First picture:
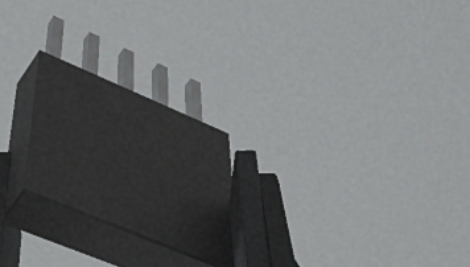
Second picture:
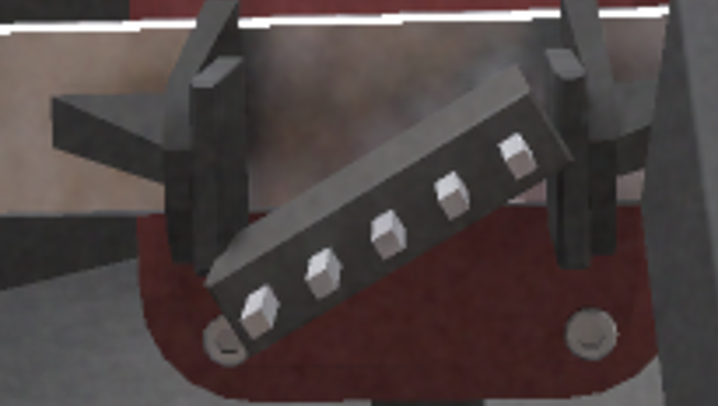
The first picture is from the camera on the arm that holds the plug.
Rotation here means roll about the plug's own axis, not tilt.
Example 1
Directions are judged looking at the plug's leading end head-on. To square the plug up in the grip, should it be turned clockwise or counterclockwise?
Clockwise

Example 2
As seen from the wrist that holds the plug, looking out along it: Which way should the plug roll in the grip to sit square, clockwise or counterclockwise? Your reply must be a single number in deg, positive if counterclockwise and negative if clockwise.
30.1

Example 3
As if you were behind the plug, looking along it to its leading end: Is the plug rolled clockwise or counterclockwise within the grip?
Clockwise

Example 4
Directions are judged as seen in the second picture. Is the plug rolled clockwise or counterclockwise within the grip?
Counterclockwise
